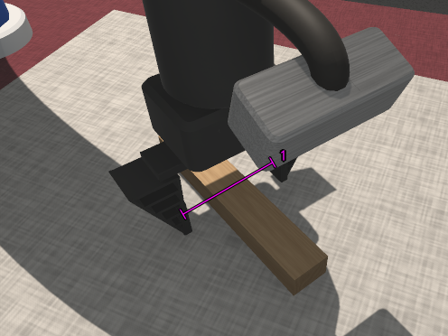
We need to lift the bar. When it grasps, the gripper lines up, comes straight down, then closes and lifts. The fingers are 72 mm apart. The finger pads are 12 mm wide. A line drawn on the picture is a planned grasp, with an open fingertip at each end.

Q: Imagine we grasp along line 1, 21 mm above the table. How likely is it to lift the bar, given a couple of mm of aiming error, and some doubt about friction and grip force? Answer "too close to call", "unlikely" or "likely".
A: unlikely
